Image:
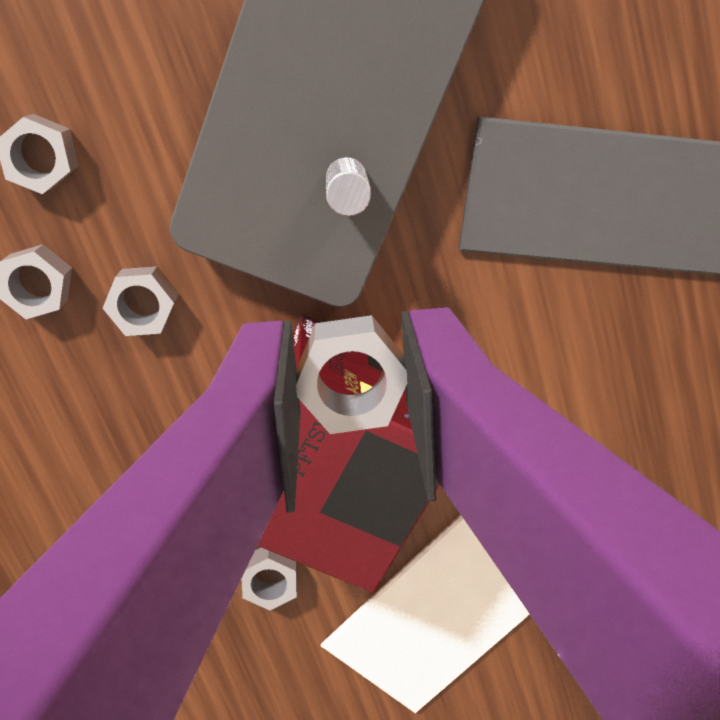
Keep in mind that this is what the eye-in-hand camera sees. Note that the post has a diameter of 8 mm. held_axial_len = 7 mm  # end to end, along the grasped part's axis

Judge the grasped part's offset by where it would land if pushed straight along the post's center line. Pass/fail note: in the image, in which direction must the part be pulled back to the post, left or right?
Right
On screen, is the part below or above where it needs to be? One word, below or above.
below
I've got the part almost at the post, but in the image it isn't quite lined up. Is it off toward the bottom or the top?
bottom
